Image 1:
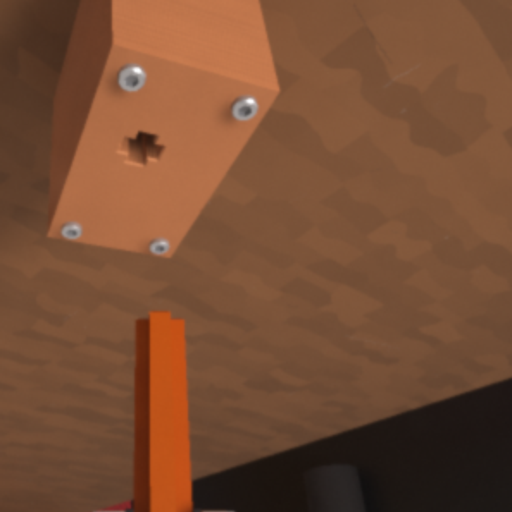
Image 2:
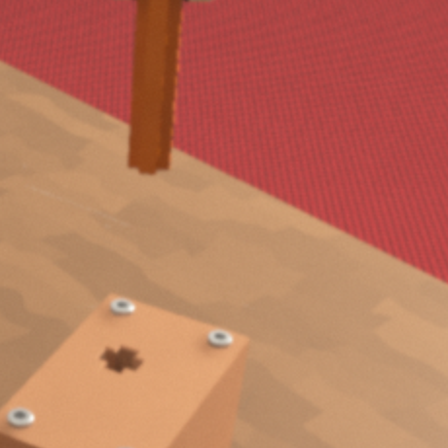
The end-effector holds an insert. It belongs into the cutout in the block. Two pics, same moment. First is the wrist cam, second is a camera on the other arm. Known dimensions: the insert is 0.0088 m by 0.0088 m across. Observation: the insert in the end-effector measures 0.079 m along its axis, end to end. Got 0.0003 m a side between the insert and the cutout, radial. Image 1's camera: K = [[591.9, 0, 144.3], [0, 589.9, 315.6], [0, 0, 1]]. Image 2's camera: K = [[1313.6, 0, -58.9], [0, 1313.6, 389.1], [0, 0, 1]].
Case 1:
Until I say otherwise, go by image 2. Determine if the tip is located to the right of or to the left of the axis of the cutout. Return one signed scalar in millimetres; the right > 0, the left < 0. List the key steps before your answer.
Tip at (148, 167), cutout at (120, 358)
Gap along the axis ≈ 47.3 mm
Pushed straight in, it lands at (128, 351)
Its miss has a component of 7.2 px to the right
Scale that way ≈ 4.38 px/mm
Offset = 7.2 / 4.38 = 1.6 mm
Answer: +1.6
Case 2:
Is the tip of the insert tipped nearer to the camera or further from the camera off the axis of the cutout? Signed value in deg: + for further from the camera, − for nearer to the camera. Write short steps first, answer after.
If it were straight, the insert would be seen about 63° from end-on
It's seen about 66° from end-on
Its tail end leans 66 - 63 = 3° further from the camera, so its tip points nearer to the camera
Answer: -3
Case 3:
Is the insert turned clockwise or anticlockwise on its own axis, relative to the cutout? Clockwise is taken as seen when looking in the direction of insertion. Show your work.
Across its tip, its midline runs from (130, 165) to (167, 168)
Matched to the cutout, that would run from (132, 163) to (166, 170)
So it's rolled about 20° anticlockwise
Answer: anticlockwise
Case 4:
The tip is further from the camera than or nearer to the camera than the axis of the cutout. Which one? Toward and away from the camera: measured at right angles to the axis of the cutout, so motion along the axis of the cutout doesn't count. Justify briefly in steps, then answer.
Image 2: tip at (148, 167), cutout at (120, 358)
Image 1: tip at (159, 322), cutout at (141, 149)
Let g be the gap along the axis, d the offset away from image 2's camera, and s the offset to the right in image 2
s ≈ 1.6 mm
In image 2 it looks 40.5 mm out along the axis: 0.81 g + 0.58 d = 40.5
In image 1 it looks 30.8 mm out along the axis: 0.7 g - 0.71 d = 30.8
Solving: g = 47.5 mm, d = 3.5 mm
Answer: further
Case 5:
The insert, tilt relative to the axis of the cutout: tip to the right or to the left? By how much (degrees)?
2° right
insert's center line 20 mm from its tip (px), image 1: (161, 425)
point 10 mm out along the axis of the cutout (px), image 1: (142, 182)
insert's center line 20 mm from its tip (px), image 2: (155, 74)
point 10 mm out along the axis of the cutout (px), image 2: (124, 322)
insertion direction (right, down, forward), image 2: [0.00, 0.80, 0.60]
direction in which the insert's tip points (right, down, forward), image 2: [0.03, 0.83, 0.55]
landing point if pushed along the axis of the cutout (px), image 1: (147, 137)
